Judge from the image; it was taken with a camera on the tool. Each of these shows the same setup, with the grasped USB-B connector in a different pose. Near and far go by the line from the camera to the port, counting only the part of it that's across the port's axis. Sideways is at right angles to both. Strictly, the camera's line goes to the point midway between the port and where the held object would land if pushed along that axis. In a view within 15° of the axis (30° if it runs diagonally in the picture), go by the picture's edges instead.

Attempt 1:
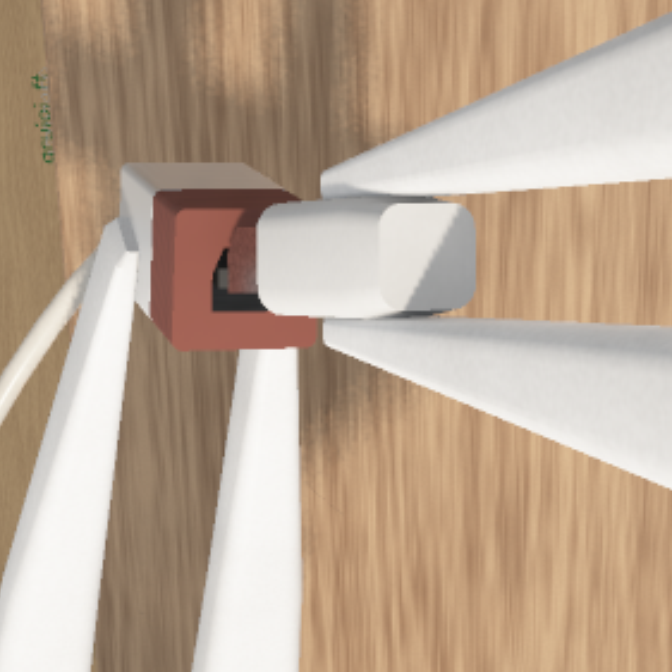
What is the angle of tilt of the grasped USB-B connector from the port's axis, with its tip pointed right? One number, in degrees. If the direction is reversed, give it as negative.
-12
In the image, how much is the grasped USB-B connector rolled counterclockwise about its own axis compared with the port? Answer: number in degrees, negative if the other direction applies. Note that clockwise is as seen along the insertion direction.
-1
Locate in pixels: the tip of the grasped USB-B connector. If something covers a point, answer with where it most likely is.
(258,259)
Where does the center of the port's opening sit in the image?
(247,279)
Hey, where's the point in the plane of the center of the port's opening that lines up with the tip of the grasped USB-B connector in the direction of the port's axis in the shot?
(255,257)

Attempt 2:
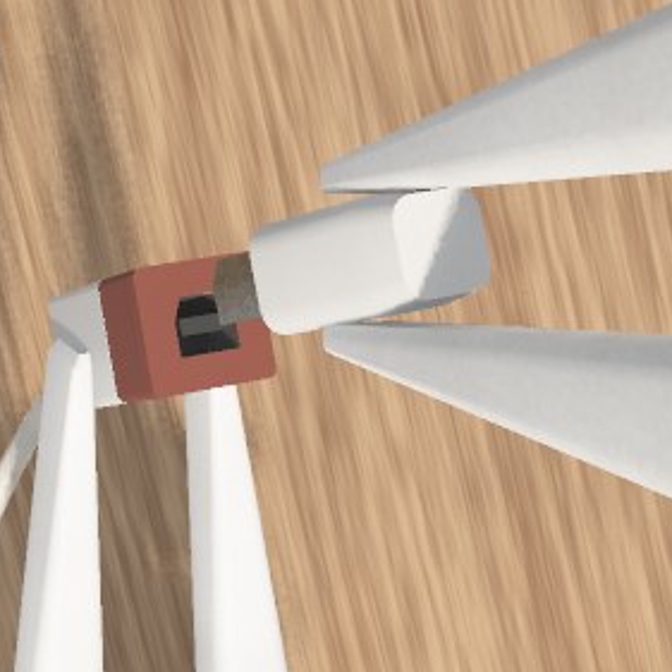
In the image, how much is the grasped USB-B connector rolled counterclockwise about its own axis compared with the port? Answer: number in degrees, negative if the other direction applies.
+1
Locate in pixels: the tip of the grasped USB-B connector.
(242,288)
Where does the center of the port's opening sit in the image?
(205,323)
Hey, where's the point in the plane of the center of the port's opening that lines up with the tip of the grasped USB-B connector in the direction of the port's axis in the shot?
(164,309)

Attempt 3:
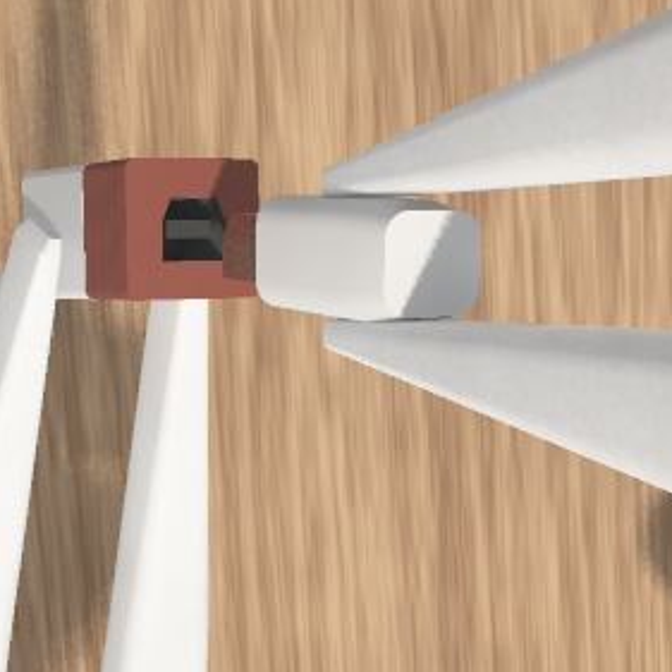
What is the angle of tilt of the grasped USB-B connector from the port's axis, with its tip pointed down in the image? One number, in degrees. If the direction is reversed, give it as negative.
-4
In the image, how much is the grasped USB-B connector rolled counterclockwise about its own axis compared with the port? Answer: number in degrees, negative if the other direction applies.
0
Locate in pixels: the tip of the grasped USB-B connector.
(253,244)
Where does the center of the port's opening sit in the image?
(194,228)
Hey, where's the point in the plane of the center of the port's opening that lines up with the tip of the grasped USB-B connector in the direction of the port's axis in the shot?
(218,245)

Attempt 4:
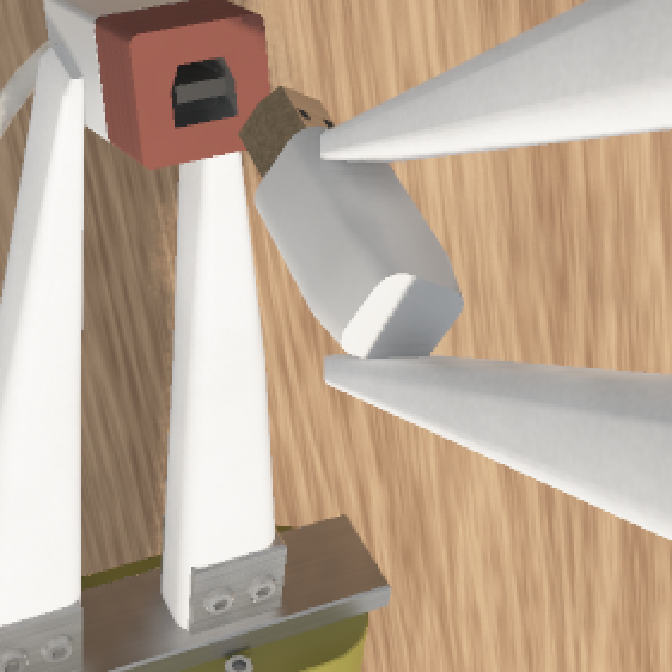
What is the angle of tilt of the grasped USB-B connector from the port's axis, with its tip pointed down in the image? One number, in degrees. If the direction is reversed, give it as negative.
-19
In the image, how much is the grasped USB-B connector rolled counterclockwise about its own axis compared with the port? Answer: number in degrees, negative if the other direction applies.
-31
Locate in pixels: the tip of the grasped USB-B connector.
(282,117)
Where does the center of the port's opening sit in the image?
(203,91)
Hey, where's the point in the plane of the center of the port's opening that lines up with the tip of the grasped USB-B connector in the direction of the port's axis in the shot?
(223,86)

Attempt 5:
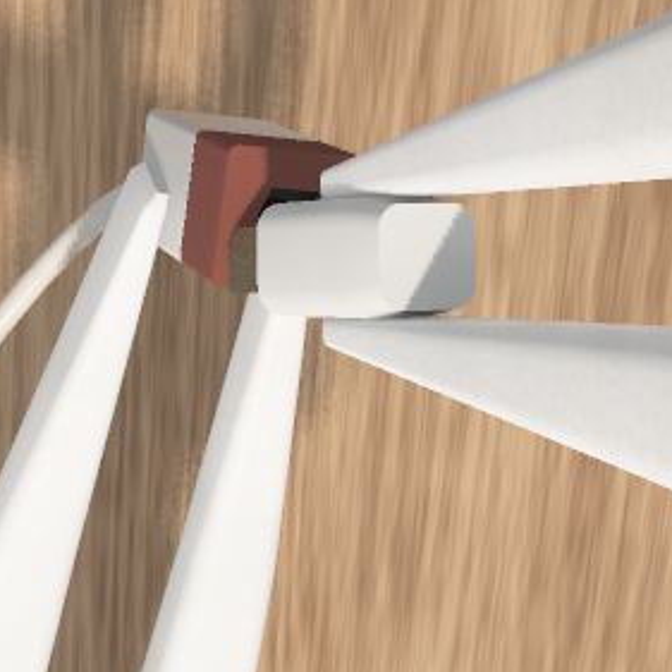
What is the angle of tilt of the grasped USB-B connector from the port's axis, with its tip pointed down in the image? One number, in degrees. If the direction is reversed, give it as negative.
+14
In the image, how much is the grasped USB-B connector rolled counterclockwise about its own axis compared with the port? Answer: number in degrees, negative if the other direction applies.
+4
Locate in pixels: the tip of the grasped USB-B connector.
(258,259)
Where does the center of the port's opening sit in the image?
(291,222)
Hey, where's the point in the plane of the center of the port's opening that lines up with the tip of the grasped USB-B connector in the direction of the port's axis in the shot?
(255,257)

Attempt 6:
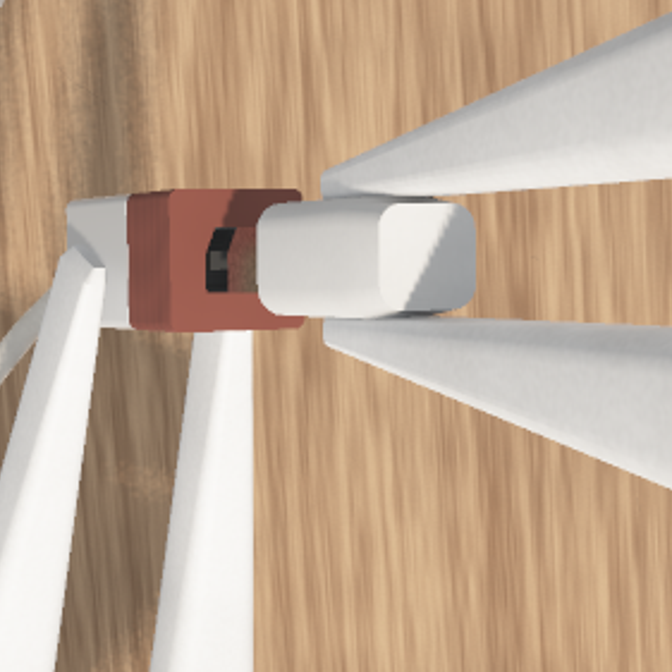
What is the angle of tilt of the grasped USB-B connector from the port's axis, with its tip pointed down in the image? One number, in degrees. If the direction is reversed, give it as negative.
0
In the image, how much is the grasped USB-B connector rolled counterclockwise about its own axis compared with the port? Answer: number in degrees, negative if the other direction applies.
0
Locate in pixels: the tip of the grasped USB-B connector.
(258,259)
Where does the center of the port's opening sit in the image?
(238,259)
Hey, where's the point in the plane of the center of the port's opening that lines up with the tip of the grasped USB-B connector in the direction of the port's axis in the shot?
(238,259)
